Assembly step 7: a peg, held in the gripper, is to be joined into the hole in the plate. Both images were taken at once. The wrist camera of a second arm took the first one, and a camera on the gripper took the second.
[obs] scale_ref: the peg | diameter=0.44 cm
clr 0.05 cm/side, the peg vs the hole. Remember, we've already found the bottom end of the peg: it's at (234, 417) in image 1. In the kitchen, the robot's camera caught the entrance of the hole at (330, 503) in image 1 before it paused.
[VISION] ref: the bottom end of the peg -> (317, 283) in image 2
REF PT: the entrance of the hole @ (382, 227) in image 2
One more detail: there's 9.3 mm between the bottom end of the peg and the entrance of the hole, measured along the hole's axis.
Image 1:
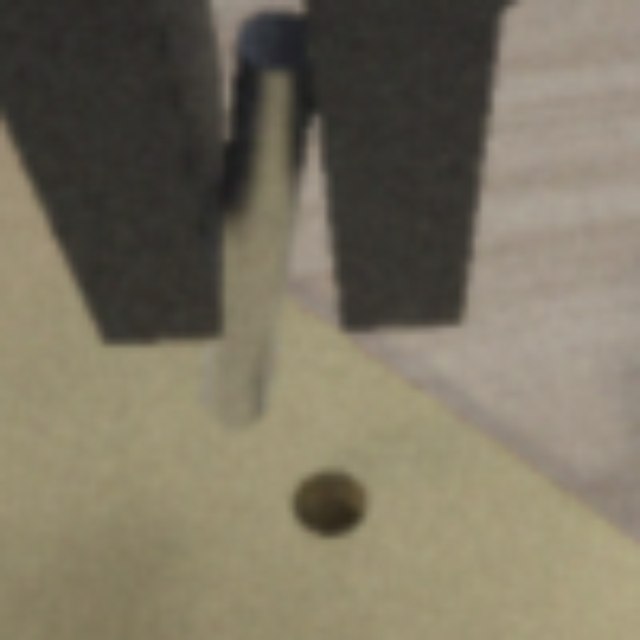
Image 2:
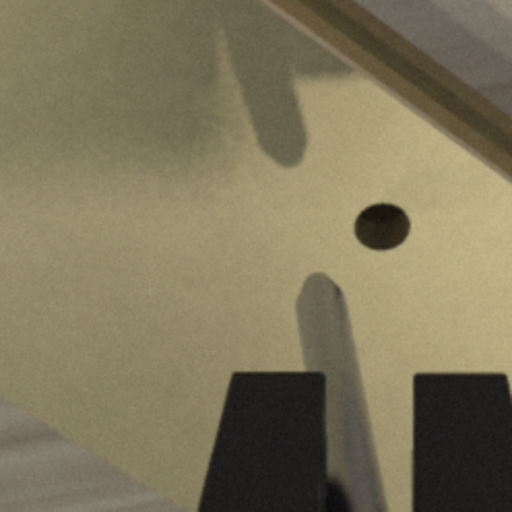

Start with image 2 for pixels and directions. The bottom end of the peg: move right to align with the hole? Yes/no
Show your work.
Tip at (317, 283), hole at (382, 227)
Gap along the axis ≈ 9.3 mm
Pushed straight in, it lands at (315, 216)
Its miss has a component of 66.2 px left
Scale that way ≈ 10.67 px/mm
Offset = 66.2 / 10.67 = 6.2 mm
Answer: yes
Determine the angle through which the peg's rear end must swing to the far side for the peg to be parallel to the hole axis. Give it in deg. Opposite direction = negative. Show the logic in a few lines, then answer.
If it were straight, the peg would be seen about 39° from end-on
It's seen about 40° from end-on
Its rear end leans 40 - 39 = 1° to the far side, so its tip points to the near side
Answer: -1
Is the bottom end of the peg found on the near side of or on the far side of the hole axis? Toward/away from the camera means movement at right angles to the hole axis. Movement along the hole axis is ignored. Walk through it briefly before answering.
Image 2: tip at (317, 283), hole at (382, 227)
Image 1: tip at (234, 417), hole at (330, 503)
Let g be the gap along the axis, d the offset away from image 2's camera, and s the offset to the right in image 2
s ≈ -6.2 mm
In image 2 it looks 4.1 mm out along the axis: 0.6 g + 0.8 d + 0.03 s = 4.1
In image 1 it looks 5.6 mm out along the axis: 0.48 g - 0.88 d + 0.06 s = 5.6
Solving: g = 9.4 mm, d = -1.7 mm
Answer: near side
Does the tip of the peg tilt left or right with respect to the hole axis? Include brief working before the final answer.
Tip at (317, 283)
20 mm back along its center line: (349, 464)
If it were straight, that would be at (321, 466)
The difference has a component of 27.5 px right
At about 13.52 px/mm, that's 27.5 / 13.52 = 2.0 mm
Its rear end leans asin(2.0 / 20) = 6° that way, so its tip points left
Answer: left
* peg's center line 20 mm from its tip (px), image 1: (255, 237)
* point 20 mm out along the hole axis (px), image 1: (331, 345)
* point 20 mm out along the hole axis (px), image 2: (397, 385)
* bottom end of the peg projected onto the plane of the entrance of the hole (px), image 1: (239, 486)
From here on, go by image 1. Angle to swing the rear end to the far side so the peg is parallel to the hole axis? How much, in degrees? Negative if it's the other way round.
0
